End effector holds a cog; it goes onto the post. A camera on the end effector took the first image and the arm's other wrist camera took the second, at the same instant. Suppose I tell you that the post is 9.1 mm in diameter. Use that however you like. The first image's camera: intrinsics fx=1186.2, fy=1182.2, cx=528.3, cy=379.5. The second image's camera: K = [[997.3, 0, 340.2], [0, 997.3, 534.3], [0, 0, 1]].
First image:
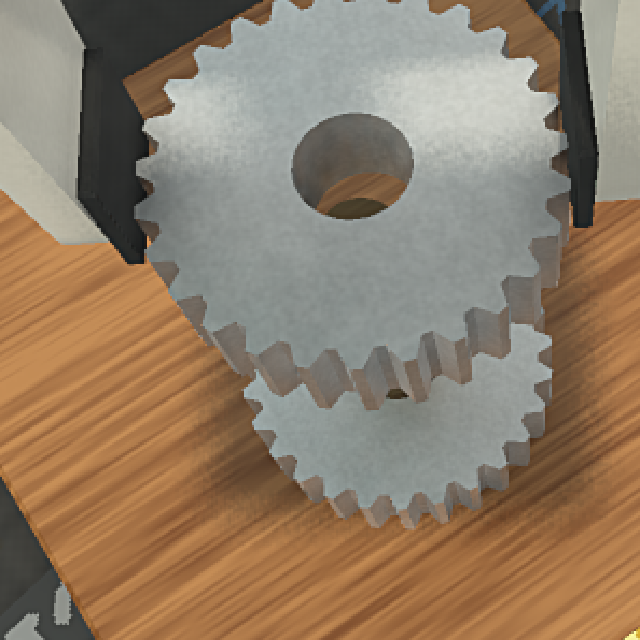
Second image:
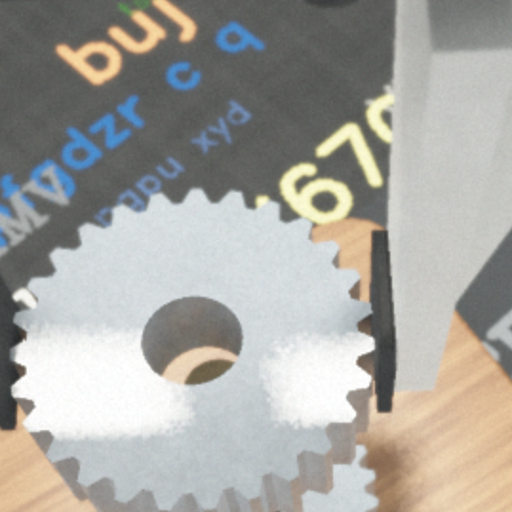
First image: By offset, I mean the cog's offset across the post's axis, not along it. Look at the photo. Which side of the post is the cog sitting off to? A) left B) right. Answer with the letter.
B
